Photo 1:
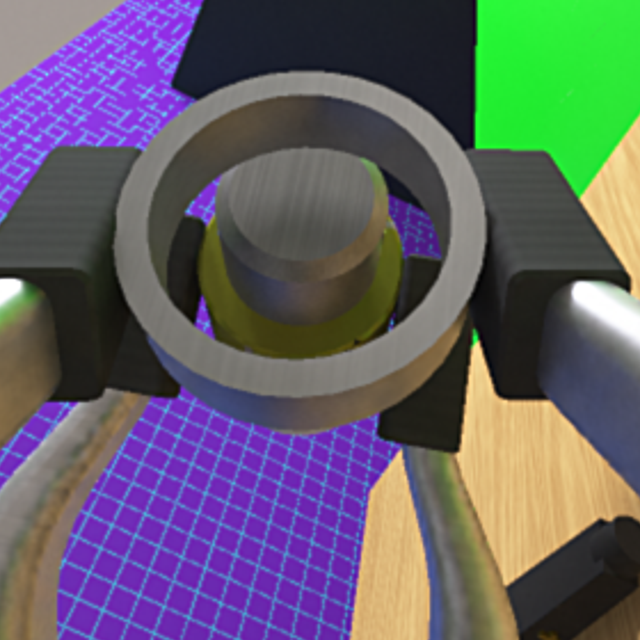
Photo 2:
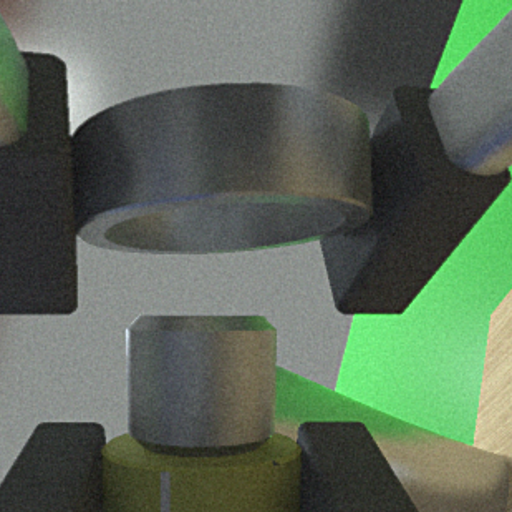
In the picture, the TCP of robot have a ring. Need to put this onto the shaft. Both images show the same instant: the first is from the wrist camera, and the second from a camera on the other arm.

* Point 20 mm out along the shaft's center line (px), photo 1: (302, 102)
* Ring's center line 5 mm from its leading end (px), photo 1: (301, 237)
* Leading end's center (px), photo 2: (223, 231)
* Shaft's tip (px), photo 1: (302, 193)
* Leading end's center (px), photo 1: (304, 260)
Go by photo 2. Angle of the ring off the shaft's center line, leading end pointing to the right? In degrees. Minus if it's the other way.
+3
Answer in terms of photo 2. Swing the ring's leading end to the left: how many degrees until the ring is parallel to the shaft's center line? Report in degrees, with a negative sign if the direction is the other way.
+3
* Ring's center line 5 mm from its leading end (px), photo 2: (221, 189)
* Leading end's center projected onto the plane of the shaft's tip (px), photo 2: (223, 315)
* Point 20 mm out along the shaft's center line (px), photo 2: (201, 173)
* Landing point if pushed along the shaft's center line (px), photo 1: (303, 295)
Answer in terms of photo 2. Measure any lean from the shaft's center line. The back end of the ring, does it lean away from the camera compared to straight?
Yes
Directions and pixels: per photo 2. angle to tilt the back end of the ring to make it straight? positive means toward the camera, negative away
+3°
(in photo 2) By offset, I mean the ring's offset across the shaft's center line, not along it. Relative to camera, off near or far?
Near
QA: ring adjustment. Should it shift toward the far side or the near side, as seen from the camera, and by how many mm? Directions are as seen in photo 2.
Far side, 13.2 mm
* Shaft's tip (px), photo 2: (201, 315)
